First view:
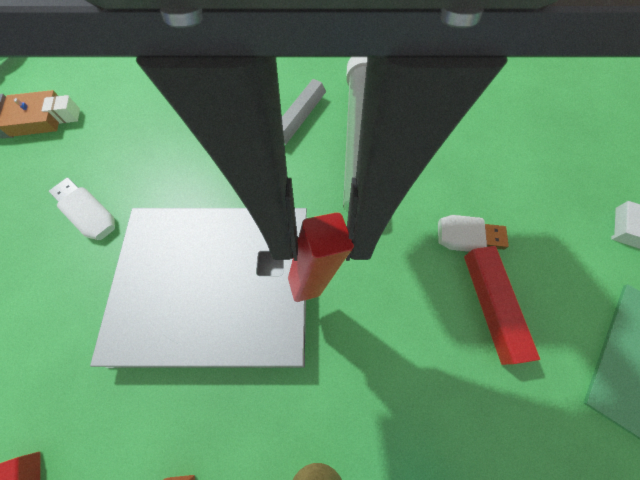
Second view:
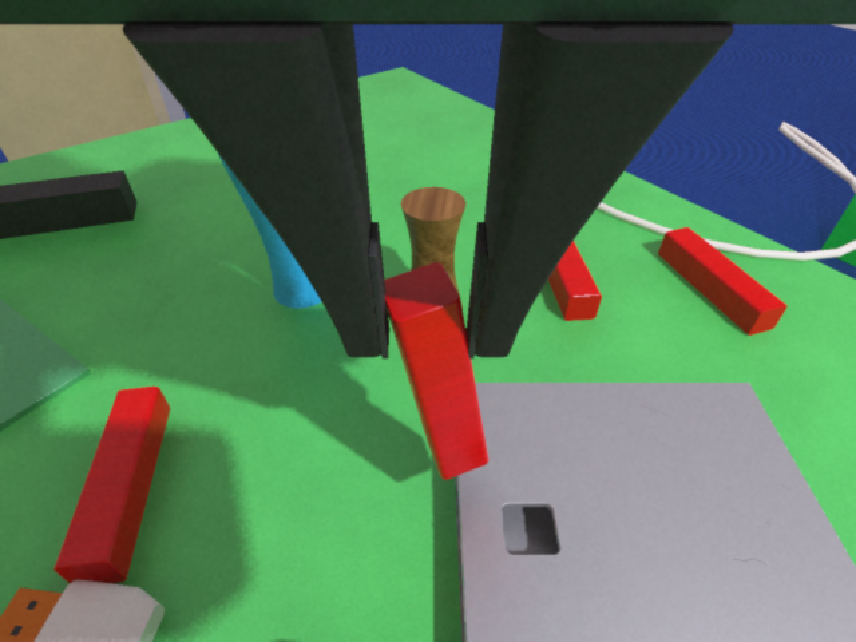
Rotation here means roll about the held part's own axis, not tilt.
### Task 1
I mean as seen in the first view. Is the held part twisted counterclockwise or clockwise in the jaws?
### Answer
counterclockwise
